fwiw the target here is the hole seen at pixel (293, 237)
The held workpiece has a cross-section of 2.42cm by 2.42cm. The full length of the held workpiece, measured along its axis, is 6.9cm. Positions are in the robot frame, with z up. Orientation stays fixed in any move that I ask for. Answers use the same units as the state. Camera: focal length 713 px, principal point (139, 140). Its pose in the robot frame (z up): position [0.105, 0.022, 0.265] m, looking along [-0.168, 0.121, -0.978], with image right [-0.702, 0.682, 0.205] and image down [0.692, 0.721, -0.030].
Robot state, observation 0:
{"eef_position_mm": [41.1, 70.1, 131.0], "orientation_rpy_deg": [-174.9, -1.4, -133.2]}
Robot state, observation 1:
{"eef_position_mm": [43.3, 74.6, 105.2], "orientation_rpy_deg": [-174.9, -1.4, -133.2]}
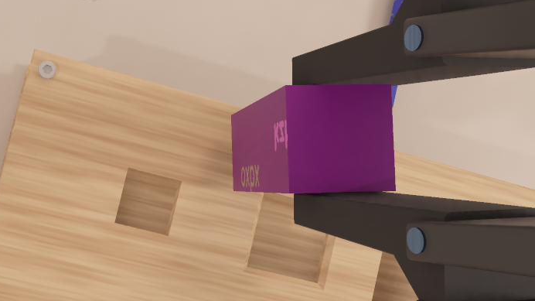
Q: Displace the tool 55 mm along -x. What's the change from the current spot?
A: [-55.0, 0.0, 0.0]
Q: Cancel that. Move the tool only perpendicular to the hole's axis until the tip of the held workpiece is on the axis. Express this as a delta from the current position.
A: [11.0, 29.2, 0.0]
